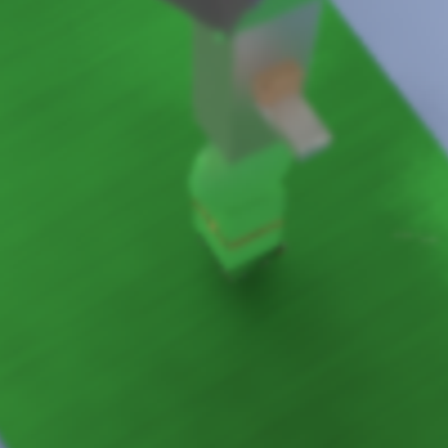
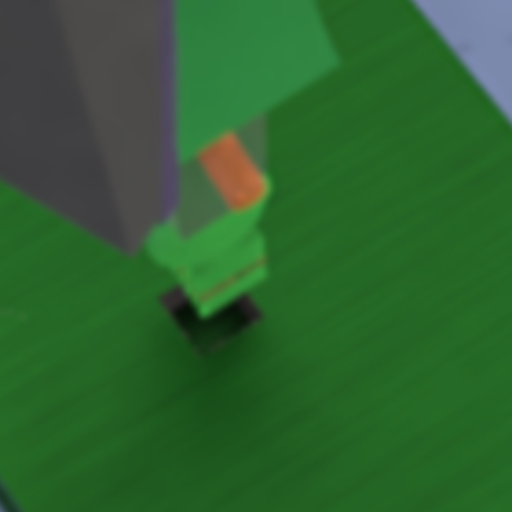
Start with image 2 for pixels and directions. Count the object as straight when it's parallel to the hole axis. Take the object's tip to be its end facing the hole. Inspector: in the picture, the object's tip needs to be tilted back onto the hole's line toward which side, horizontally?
Left

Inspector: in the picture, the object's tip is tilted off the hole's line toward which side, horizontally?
Right

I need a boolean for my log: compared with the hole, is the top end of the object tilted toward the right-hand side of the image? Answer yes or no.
no

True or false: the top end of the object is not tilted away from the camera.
True

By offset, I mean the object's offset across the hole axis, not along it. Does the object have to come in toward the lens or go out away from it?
in

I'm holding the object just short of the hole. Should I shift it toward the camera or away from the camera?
I should shift it toward the camera.

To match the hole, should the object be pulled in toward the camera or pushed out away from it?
Pulled in
